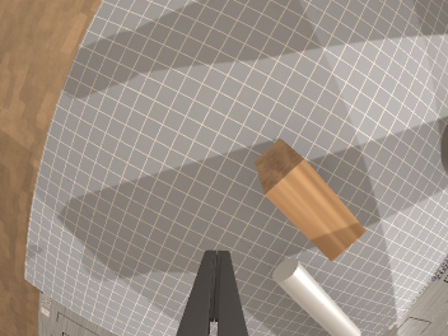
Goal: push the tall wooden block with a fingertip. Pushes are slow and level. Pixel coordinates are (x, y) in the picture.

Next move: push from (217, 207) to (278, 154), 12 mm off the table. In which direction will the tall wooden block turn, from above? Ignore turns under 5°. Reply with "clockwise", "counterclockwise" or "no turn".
clockwise
